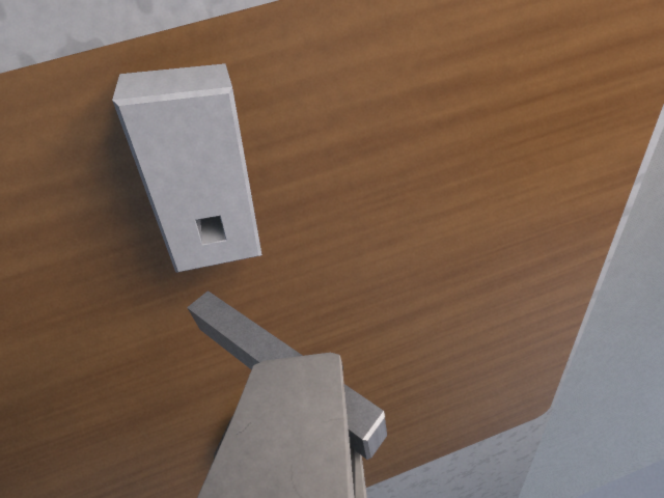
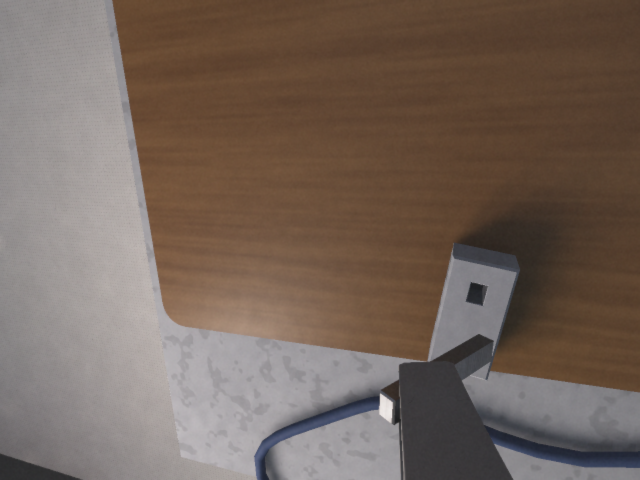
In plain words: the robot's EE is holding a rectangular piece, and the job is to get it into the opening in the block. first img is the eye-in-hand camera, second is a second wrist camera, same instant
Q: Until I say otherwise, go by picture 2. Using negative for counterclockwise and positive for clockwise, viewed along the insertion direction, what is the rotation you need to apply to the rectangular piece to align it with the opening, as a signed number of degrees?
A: +7°
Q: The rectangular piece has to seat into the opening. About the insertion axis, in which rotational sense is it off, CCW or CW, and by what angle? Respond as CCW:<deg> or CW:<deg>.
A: CCW:7
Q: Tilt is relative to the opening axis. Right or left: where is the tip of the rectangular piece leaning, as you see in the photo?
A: right
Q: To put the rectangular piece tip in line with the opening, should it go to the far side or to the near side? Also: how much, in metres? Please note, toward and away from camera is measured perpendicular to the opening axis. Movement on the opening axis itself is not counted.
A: Near side, 0.0047 m
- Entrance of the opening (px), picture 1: (211, 230)
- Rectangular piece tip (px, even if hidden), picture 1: (202, 309)
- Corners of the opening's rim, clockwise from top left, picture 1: (195, 220), (219, 216), (225, 240), (202, 244)
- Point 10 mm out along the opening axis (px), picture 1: (213, 252)
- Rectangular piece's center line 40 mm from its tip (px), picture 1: (339, 409)
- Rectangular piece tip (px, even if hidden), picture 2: (485, 346)
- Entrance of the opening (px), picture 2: (477, 293)
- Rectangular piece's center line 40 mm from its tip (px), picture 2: (406, 395)
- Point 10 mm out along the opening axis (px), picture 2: (477, 304)
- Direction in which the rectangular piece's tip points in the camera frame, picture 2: [0.79, -0.18, 0.59]
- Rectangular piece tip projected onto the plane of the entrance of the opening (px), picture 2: (482, 304)
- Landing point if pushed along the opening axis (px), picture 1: (196, 221)
